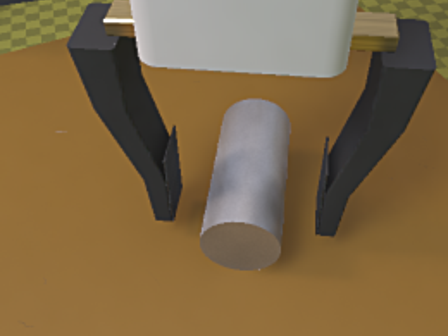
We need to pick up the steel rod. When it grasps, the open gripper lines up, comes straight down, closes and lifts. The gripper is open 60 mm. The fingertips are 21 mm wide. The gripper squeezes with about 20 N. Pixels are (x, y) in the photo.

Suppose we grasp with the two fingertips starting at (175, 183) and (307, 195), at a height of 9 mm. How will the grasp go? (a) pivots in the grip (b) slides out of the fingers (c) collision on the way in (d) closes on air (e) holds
e
